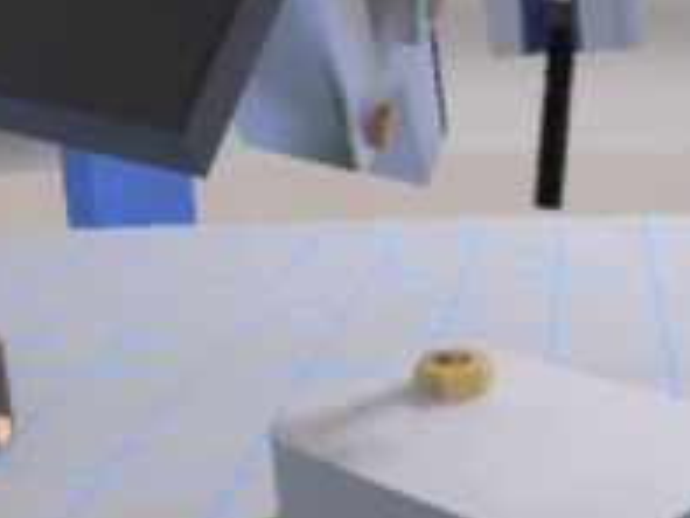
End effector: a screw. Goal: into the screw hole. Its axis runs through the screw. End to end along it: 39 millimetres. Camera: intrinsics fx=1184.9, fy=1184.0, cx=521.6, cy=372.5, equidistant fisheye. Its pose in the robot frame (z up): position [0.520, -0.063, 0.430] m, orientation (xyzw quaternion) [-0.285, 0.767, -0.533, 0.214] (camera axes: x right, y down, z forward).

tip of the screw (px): [547, 206]
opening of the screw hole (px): [452, 359]
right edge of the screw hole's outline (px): [472, 359]
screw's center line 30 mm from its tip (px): [561, 48]
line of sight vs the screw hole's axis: 71°
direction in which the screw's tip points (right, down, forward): [-0.08, 0.92, 0.39]
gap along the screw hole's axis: 21.0 mm
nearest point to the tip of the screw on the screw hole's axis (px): [447, 241]
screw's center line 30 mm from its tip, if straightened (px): [544, 46]
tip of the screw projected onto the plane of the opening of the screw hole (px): [549, 313]

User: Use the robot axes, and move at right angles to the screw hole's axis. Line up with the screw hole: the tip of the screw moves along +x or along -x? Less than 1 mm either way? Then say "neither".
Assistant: -x

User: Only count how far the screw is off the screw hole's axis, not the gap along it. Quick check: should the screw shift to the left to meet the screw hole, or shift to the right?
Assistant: It should shift to the left.

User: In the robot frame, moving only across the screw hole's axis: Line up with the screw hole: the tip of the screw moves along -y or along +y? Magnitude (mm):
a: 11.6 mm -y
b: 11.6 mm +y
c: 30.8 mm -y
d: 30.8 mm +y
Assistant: d

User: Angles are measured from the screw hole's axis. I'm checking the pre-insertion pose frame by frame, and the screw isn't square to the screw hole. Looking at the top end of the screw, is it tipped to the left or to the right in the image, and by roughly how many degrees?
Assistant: To the right, about 6°

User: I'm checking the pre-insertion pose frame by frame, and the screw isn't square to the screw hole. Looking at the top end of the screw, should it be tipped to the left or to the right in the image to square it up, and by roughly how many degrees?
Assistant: To the left, about 6°

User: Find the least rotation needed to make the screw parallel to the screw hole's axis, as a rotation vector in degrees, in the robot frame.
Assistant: [-1, 6, 0]

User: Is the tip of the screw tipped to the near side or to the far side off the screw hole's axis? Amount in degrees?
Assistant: far side, 3°

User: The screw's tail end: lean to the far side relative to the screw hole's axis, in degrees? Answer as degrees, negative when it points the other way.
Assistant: -3

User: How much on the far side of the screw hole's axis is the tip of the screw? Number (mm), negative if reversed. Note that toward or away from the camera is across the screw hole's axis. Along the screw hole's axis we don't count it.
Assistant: 25.4

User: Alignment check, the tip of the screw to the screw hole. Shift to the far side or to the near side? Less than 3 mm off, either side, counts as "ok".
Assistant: near side

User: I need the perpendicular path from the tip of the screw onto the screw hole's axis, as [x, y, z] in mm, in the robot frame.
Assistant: [-4.4, 30.8, 0.0]
